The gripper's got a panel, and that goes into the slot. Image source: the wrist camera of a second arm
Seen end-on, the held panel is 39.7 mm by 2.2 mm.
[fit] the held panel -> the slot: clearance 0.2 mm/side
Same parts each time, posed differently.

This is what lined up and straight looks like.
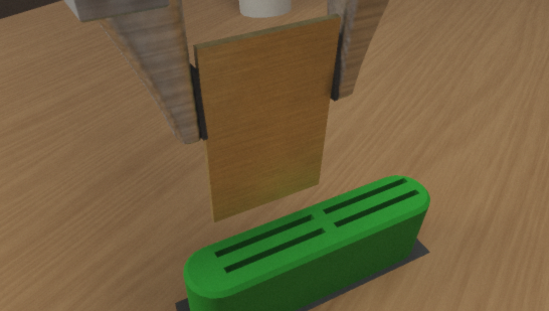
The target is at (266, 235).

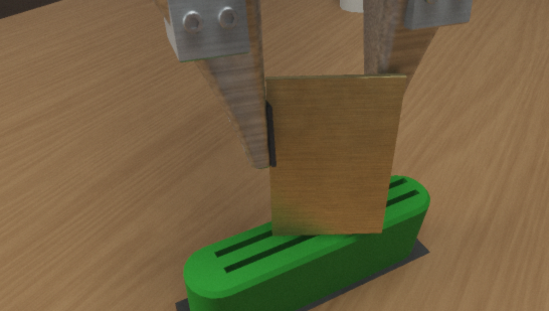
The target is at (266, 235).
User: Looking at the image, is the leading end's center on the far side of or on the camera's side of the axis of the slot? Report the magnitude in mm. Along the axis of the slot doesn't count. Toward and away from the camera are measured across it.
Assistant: Far side, 2.6 mm
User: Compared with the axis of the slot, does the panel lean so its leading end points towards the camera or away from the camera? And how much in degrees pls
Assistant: Towards, 7 degrees
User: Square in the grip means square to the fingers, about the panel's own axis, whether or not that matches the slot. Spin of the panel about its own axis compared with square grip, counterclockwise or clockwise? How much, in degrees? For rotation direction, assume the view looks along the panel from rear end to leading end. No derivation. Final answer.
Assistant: Clockwise, 16 degrees
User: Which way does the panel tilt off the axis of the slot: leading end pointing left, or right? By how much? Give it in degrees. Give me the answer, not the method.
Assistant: Right, 4 degrees
